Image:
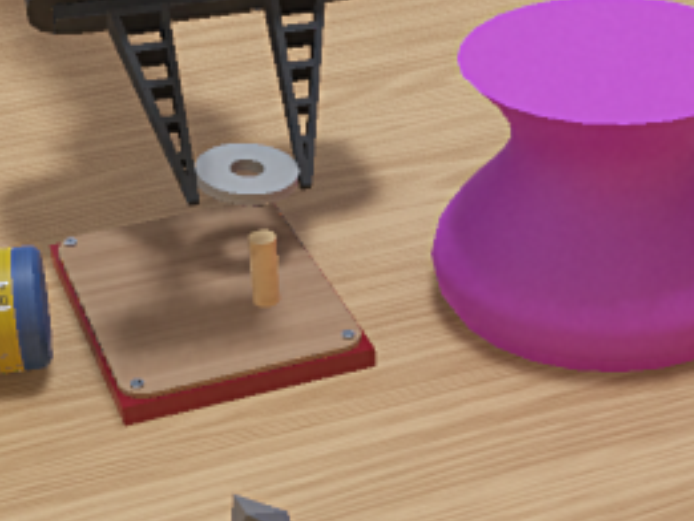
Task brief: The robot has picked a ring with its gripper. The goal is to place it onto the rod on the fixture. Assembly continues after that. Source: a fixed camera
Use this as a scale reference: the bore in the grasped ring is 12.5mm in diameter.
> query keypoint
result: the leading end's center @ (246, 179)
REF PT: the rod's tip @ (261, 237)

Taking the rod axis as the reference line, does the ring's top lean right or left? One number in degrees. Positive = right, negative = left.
6

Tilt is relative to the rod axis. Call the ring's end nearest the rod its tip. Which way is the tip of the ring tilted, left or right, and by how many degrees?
Left, 6 degrees

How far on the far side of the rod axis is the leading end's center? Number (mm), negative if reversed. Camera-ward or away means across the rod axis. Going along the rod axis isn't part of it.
37

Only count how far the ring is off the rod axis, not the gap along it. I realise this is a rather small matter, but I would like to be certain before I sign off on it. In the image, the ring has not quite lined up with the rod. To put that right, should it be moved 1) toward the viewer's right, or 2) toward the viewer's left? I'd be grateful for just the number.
1

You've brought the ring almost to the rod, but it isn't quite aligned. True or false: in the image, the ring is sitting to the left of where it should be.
True

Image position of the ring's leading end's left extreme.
(194, 178)

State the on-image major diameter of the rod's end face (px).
28

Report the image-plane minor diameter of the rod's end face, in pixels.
14

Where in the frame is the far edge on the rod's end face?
(261, 230)

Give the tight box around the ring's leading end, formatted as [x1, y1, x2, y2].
[194, 154, 297, 206]

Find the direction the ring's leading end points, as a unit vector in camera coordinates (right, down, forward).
[-0.07, 0.84, 0.53]

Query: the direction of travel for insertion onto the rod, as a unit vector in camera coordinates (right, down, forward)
[0.04, 0.86, 0.51]

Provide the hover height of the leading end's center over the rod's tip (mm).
2

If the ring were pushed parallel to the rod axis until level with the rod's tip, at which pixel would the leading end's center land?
(246, 185)

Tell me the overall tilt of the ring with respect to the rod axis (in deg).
7
